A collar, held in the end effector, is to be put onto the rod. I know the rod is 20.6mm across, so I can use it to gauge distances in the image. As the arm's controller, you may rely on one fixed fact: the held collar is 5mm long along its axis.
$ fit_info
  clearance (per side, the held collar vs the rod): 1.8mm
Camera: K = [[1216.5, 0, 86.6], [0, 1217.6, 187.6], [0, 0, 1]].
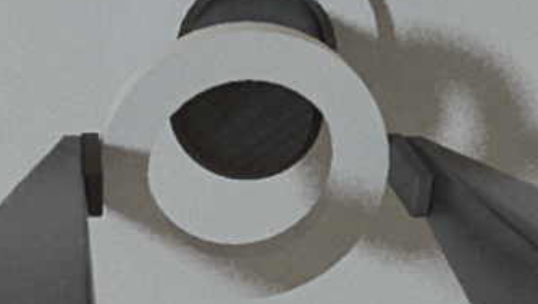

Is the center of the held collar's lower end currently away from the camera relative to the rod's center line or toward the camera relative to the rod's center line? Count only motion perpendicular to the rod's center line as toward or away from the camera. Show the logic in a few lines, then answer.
Leading end at [239, 158], rod at [244, 112]
Gap along the axis ≈ 4.9 mm
Pushed straight on, it lands at [241, 145]
Its miss has a component of 32.9 px away from the camera
Scale that way ≈ 7.12 px/mm
Offset = 32.9 / 7.12 = 4.6 mm
So: Away
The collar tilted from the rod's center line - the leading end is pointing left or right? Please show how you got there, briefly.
Leading end at [239, 158]
10 mm back along its center line: [250, 188]
If it were straight, that would be at [233, 188]
The difference has a component of 16.8 px right
At about 8.28 px/mm, that's 16.8 / 8.28 = 2.0 mm
Its tail end leans asin(2.0 / 10) = 12° that way, so its leading end points left
So: Left
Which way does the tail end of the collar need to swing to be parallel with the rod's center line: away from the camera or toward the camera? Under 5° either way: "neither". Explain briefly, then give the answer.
Leading end at [239, 158]
10 mm back along its center line: [250, 188]
If it were straight, that would be at [233, 188]
The difference has a component of 2.8 px toward the camera
At about 7.57 px/mm, that's 2.8 / 7.57 = 0.4 mm
Its tail end leans asin(0.4 / 10) = 2° that way, so its leading end points away from the camera
So: neither
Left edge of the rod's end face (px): [178, 101]
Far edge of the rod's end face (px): [233, 173]
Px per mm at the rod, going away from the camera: 7.2
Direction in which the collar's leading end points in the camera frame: [-0.03, -0.38, 0.92]
